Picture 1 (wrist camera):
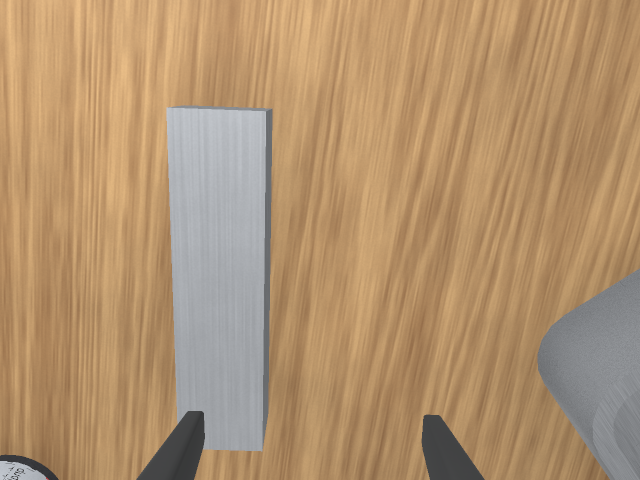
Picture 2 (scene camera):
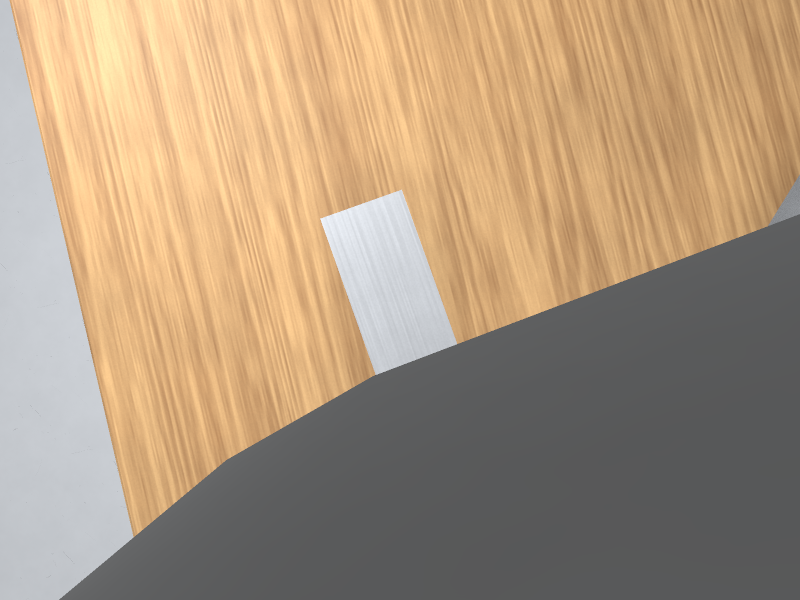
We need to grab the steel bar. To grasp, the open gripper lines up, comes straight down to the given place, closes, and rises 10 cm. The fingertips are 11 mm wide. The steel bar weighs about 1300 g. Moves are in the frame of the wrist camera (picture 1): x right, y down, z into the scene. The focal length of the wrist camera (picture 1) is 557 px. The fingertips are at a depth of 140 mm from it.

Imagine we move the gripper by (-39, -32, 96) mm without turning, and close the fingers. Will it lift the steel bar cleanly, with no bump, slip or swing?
Yes.

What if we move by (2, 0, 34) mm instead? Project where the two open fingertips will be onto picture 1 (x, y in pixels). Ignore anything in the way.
(233, 389) and (409, 392)

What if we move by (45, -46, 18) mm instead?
(375, 241) and (569, 244)

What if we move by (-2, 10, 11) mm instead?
(206, 449) and (408, 452)

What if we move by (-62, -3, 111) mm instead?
(117, 336) and (239, 338)

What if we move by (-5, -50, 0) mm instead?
(183, 229) and (401, 232)
